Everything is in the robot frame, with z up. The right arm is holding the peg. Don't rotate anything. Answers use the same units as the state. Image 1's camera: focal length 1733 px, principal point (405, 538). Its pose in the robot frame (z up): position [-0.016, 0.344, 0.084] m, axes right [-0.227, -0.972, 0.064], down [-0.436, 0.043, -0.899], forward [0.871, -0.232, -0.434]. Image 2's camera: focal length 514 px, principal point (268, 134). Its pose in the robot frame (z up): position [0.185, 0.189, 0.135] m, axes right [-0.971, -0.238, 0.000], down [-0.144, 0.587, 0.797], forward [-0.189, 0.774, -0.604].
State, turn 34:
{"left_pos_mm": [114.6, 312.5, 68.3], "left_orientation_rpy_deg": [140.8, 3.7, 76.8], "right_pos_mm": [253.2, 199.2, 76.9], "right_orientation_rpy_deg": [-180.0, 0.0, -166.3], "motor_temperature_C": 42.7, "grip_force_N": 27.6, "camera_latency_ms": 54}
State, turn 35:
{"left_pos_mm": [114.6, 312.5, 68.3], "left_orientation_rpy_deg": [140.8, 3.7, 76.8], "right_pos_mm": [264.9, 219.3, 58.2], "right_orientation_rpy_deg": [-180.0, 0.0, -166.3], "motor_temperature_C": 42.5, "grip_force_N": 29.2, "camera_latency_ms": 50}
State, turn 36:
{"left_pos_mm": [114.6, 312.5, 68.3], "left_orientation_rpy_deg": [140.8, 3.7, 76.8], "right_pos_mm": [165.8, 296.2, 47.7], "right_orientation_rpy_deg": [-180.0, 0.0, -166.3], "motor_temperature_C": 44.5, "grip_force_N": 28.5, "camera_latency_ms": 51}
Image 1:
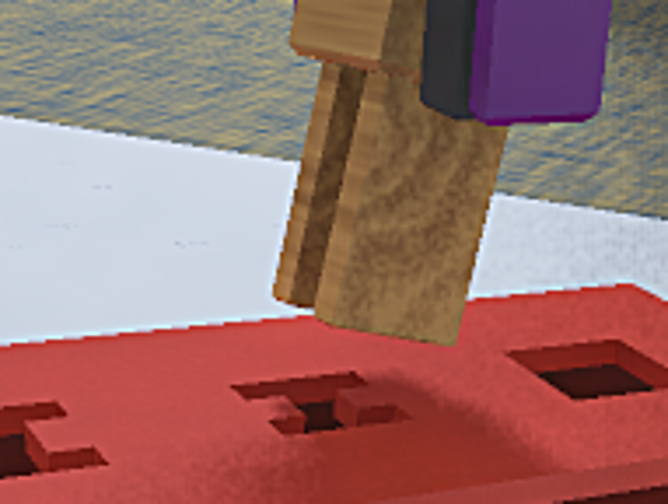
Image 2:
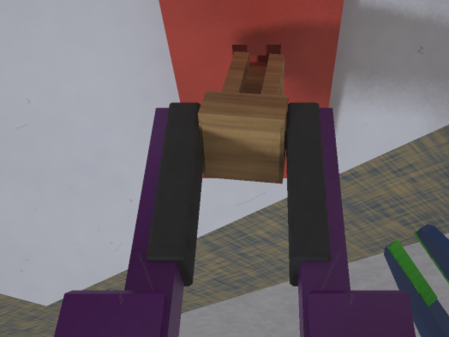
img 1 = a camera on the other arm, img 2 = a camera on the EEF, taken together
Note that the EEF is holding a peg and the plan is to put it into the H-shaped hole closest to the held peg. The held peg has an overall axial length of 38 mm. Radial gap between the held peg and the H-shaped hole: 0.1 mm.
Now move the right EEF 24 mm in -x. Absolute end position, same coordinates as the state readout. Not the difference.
[141.8, 296.2, 47.7]
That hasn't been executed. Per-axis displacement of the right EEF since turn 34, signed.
[-87.4, 97.0, -29.2]
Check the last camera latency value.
51 ms
